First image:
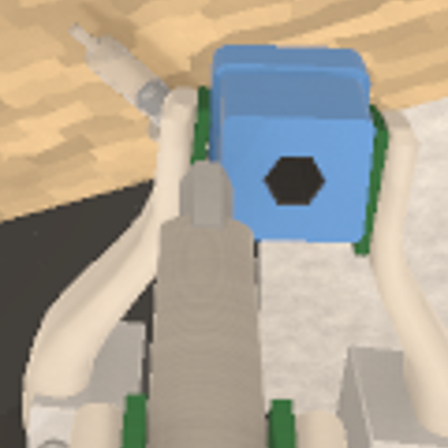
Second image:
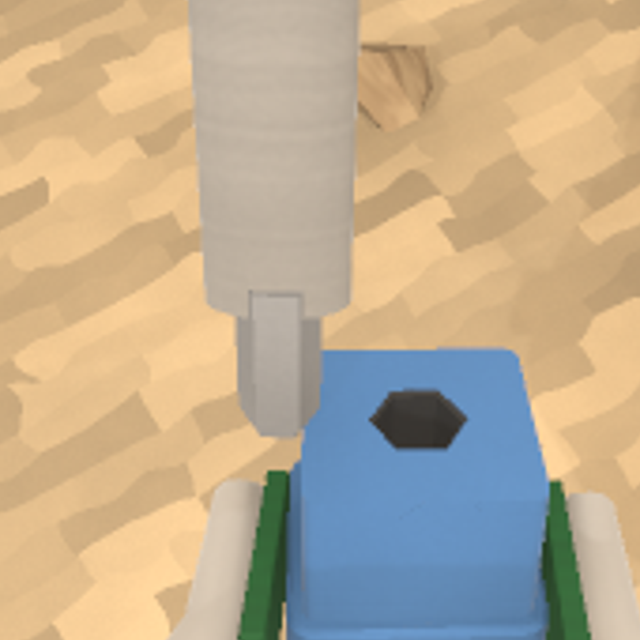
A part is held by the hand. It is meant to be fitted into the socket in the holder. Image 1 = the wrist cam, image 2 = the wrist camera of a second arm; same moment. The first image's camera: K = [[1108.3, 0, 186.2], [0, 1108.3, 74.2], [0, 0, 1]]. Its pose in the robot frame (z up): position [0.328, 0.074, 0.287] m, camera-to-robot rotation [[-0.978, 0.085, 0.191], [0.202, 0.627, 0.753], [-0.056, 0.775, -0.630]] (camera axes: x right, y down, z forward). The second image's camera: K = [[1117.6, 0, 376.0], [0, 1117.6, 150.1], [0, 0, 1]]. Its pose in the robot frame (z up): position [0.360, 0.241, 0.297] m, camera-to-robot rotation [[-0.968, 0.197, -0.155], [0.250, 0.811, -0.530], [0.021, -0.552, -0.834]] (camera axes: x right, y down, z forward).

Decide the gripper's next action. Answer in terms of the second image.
Swing the part's tail end 3.0° to the far side, pivoting on its tip. Move the part 0.0129 m right. Then guide it straight in.
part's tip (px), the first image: [206, 177]
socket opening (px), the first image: [294, 181]
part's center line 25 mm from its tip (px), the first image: [206, 282]
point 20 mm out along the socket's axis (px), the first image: [305, 256]
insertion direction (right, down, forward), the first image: [0.02, -0.40, 0.92]
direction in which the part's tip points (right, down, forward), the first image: [0.01, -0.44, 0.90]
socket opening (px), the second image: [418, 419]
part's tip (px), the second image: [279, 416]
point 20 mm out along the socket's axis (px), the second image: [429, 239]
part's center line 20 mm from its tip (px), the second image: [277, 242]
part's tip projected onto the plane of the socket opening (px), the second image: [279, 418]
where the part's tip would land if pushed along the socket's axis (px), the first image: [206, 176]
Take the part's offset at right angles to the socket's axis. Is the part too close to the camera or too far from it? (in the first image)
Too close
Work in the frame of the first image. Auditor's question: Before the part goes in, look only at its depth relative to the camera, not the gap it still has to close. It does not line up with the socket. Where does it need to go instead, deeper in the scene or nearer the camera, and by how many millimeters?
Deeper in the scene, 1.8 mm
